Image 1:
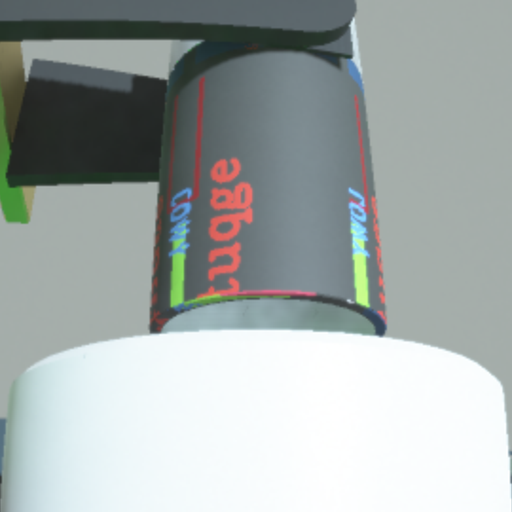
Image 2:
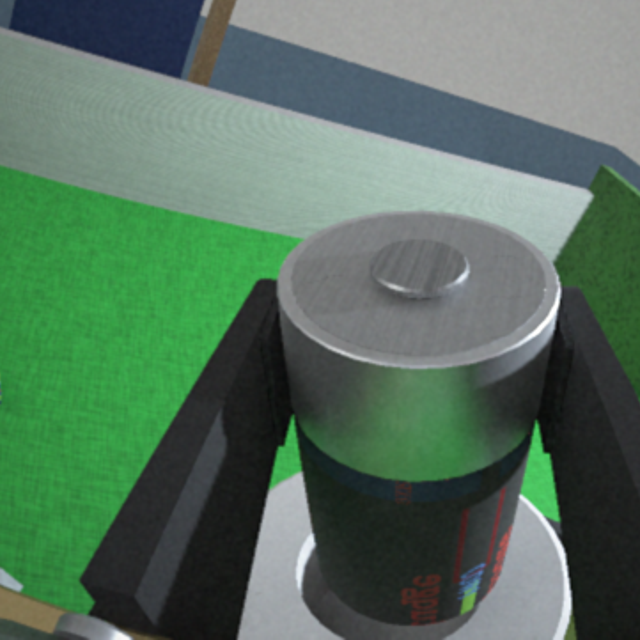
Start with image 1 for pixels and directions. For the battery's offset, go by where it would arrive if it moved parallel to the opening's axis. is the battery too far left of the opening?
no
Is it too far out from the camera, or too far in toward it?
Too far in toward the camera, 3 mm.
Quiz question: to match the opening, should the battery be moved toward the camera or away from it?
Away from it
